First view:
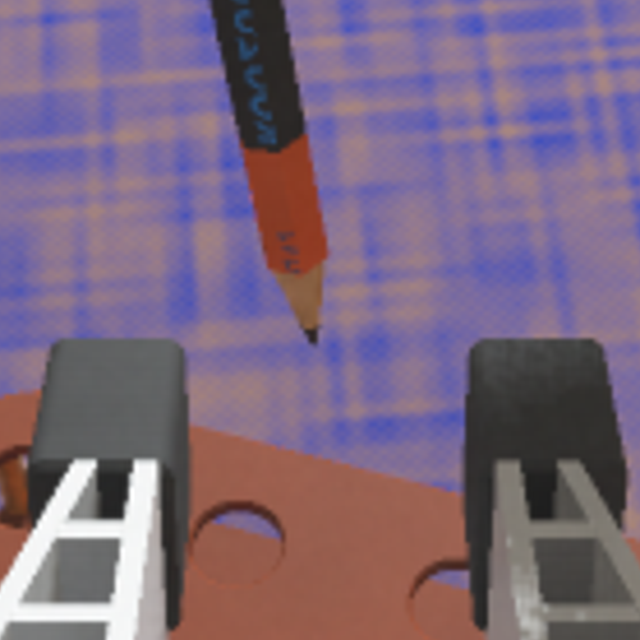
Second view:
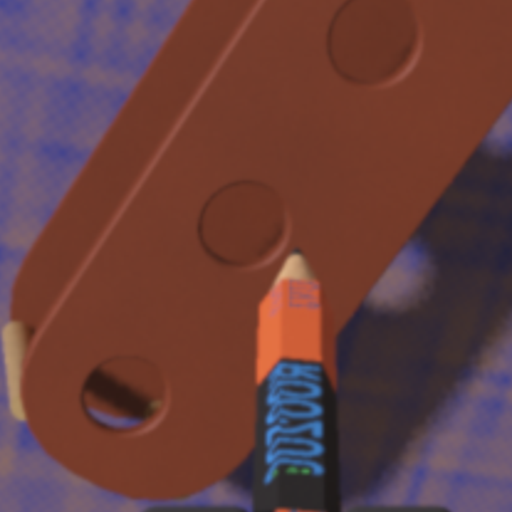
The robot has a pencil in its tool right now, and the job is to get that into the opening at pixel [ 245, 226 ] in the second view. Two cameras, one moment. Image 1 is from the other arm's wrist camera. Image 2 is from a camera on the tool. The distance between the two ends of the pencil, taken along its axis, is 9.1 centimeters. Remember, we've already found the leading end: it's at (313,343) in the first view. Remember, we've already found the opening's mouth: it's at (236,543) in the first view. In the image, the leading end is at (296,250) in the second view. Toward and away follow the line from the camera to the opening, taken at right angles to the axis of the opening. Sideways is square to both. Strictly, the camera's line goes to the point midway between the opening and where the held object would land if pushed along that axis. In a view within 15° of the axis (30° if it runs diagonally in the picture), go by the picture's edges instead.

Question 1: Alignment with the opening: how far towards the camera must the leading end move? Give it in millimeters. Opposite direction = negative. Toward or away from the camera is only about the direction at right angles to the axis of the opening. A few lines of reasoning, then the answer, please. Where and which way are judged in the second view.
The second view: leading end at (296,250), opening at (245,226)
The first view: leading end at (313,343), opening at (236,543)
Let g be the gap along the axis, d the offset away from the second view's camera, and s the offset to the right in the second view
s ≈ 4.9 mm
In the second view it looks 5.3 mm out along the axis: 0.39 g + 0.92 d - 0.02 s = 5.3
In the first view it looks 23.3 mm out along the axis: 0.47 g - 0.5 d - 0.73 s = 23.3
Solving: g = 43.7 mm, d = -12.7 mm
=> -12.7
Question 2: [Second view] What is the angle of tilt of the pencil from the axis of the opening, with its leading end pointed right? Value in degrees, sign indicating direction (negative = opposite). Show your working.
Leading end at (296,250)
50 mm back along its center line: (296,460)
If it were straight, that would be at (391,436)
The difference has a component of 95.4 px left
At about 10.06 px/mm, that's 95.4 / 10.06 = 9.5 mm
Its rear end leans asin(9.5 / 50) = 11° that way, so its leading end points right
=> 11
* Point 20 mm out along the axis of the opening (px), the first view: (226,473)
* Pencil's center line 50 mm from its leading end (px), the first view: (250,25)
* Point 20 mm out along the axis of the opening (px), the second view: (268,278)
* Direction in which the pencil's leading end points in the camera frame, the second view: [0.00, -0.59, 0.81]
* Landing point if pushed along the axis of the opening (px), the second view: (239,138)
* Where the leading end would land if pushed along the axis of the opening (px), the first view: (324,512)
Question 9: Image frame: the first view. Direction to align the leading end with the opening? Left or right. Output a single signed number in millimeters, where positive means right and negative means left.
-12.9
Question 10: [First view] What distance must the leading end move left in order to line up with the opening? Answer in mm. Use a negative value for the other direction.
12.9
